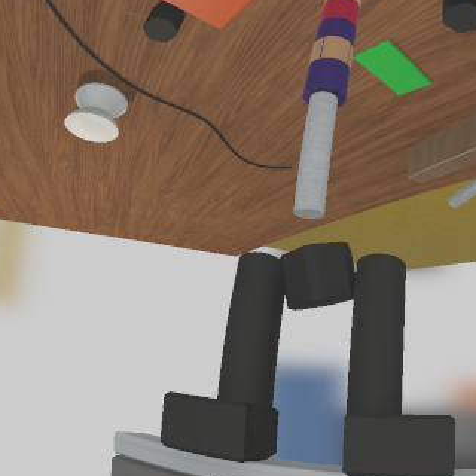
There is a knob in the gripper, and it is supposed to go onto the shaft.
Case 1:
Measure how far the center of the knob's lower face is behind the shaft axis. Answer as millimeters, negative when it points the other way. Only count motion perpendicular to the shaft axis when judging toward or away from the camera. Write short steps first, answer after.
Leading end at (315, 252), shaft at (308, 213)
Gap along the axis ≈ 11.7 mm
Pushed straight on, it lands at (319, 211)
Its miss has a component of 3.7 px toward the viewer
Scale that way ≈ 1.11 px/mm
Offset = 3.7 / 1.11 = 3.3 mm
=> -3.3

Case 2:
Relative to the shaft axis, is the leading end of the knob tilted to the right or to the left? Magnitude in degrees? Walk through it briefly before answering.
Leading end at (315, 252)
10 mm back along its center line: (322, 289)
If it were straight, that would be at (313, 290)
The difference has a component of 8.8 px to the right
At about 3.77 px/mm, that's 8.8 / 3.77 = 2.3 mm
Its back end leans asin(2.3 / 10) = 13° that way, so its leading end points to the left
=> 13° left

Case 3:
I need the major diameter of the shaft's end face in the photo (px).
31

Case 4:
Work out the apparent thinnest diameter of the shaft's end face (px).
10

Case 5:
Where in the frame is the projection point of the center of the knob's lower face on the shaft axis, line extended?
(305, 254)
